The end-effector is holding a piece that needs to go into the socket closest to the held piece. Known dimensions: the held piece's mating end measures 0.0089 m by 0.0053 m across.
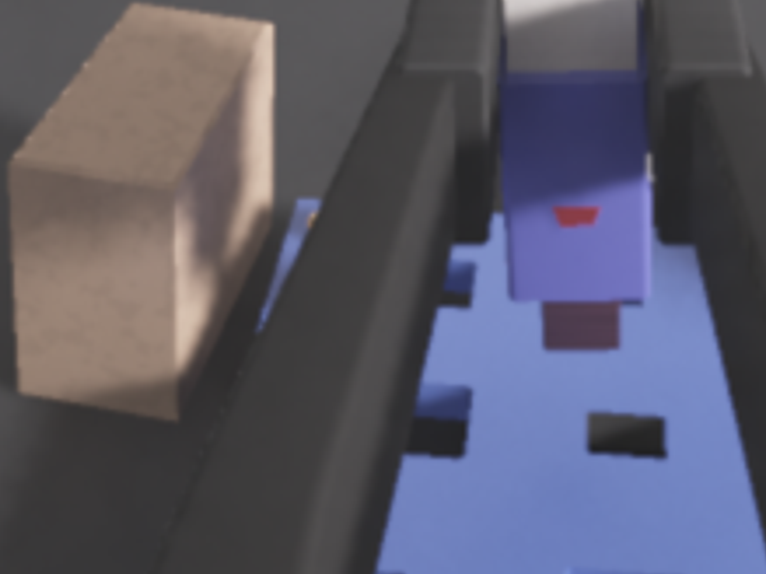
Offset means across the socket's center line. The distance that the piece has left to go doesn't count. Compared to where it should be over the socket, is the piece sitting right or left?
left
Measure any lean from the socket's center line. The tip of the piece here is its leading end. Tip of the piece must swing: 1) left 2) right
1
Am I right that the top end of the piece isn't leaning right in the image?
Yes
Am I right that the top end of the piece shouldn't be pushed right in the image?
No
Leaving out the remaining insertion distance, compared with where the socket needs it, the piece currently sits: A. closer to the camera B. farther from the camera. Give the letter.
B
